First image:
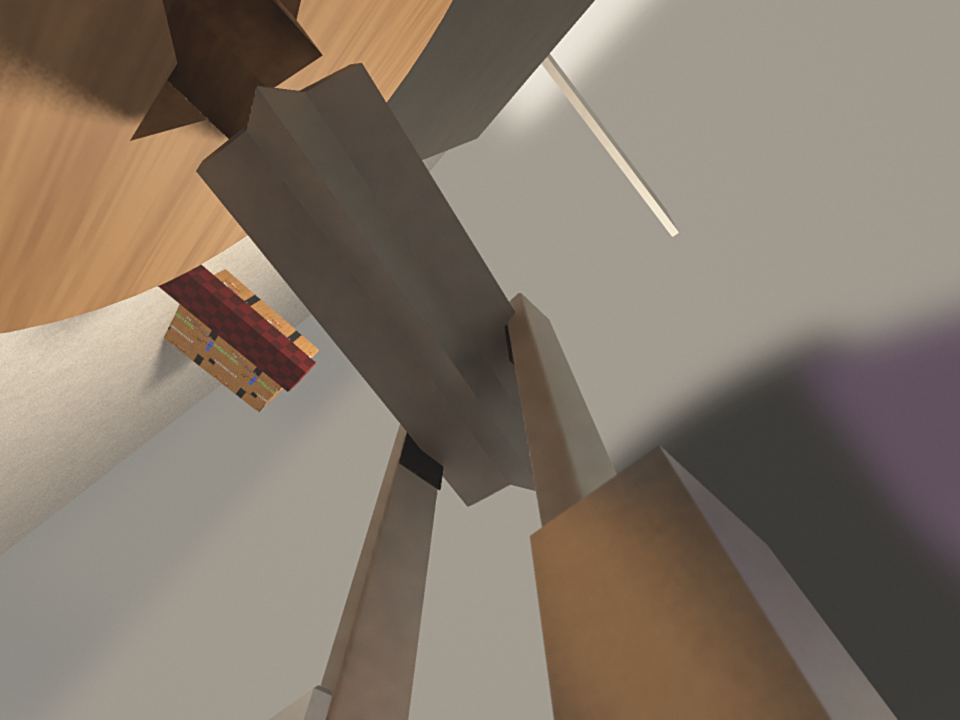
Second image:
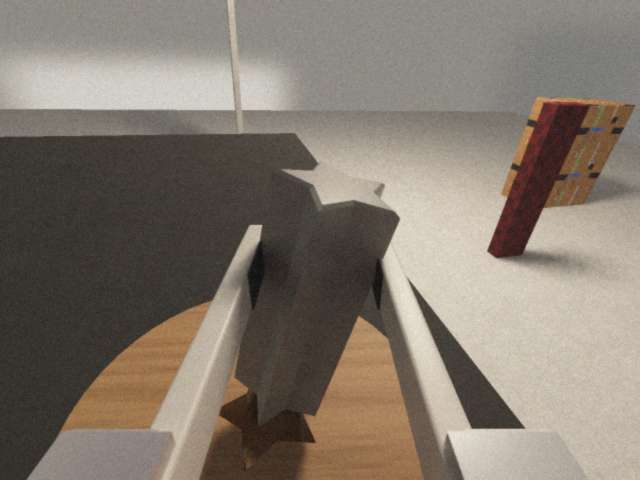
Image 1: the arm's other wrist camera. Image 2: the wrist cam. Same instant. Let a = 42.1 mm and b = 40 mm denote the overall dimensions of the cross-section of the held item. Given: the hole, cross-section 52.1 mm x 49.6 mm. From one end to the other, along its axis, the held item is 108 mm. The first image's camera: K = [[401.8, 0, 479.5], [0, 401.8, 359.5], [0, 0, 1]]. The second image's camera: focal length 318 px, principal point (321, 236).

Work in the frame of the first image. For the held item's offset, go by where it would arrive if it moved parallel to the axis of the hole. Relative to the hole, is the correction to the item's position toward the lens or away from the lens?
Toward the lens

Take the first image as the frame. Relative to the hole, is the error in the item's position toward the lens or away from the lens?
Away from the lens

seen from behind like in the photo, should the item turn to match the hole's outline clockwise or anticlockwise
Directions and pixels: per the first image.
anticlockwise

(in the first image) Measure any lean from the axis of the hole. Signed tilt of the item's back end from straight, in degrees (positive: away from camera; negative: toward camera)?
+3°

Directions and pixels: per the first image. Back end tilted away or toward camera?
away

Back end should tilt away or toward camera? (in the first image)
toward

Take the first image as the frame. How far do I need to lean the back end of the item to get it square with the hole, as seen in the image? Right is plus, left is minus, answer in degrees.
11°

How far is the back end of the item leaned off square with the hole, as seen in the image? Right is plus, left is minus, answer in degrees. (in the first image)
-11°

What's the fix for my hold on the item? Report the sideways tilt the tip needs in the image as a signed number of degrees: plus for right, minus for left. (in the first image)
-11°
